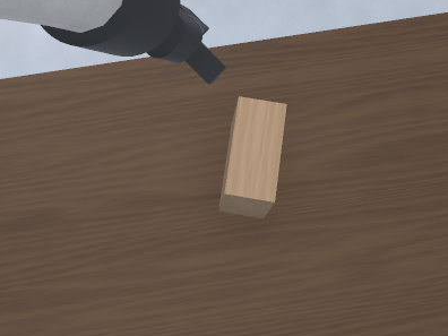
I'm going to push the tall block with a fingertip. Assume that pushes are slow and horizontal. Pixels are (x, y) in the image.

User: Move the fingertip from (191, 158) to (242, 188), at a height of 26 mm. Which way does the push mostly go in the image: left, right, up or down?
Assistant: right

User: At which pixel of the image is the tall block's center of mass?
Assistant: (251, 159)

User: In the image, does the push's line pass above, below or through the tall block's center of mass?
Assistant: Below it

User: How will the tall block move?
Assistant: It slides, and turns counterclockwise by about 35° (seen from above).
